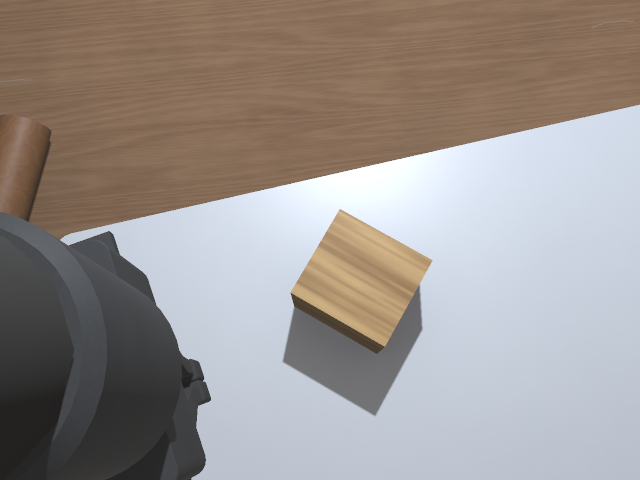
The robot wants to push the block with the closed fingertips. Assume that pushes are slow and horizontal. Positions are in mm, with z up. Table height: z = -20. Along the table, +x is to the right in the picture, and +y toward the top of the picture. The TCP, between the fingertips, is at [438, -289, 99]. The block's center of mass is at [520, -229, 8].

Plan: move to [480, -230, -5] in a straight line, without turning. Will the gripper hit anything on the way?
Yes
